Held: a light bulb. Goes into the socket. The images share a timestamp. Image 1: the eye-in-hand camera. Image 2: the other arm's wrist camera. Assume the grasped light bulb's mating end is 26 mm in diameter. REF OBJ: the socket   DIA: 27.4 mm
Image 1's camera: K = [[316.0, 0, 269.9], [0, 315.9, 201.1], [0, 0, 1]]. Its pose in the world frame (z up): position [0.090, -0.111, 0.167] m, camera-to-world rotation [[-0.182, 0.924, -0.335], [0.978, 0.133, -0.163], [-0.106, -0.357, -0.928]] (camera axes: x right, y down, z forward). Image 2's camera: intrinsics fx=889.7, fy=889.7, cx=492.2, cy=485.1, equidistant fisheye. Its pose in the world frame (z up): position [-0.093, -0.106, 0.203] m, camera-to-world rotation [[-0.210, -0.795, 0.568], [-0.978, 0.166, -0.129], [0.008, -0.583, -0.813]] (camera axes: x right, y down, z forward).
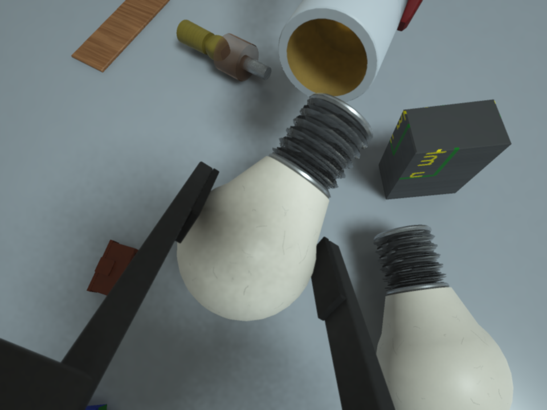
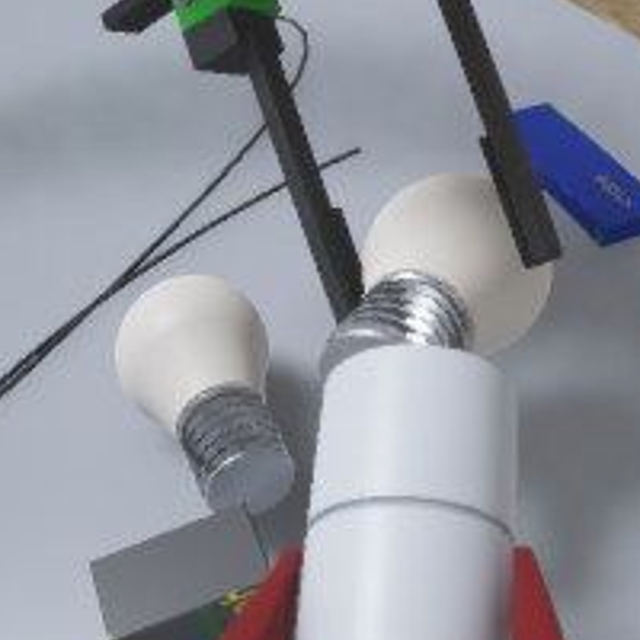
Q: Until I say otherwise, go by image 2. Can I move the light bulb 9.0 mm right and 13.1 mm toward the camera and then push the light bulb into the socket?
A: No. Swing the light bulb's tail end 17° left and 22° toward the camera, pivoting on its leading end. Then make that move, and guide it straight in.
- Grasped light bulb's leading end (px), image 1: (341, 116)
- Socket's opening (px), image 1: (325, 61)
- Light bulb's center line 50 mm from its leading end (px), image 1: (256, 236)
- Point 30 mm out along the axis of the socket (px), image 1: (289, 124)
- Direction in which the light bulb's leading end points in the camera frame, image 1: [0.58, -0.81, -0.01]
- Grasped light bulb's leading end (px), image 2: (373, 387)
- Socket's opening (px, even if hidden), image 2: (420, 397)
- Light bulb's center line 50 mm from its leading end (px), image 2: (451, 275)
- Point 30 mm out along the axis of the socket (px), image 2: (431, 266)
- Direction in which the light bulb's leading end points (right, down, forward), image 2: [-0.27, 0.62, -0.74]
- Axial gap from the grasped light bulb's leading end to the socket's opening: 9.2 mm
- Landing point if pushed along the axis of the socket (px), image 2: (368, 428)
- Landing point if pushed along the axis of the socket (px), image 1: (350, 98)
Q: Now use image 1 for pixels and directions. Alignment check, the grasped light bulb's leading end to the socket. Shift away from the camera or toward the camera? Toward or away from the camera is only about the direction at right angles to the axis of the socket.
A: Toward
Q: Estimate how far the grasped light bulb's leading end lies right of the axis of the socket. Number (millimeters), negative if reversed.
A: +13.3
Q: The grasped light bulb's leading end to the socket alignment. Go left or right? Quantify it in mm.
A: Left, 13.3 mm
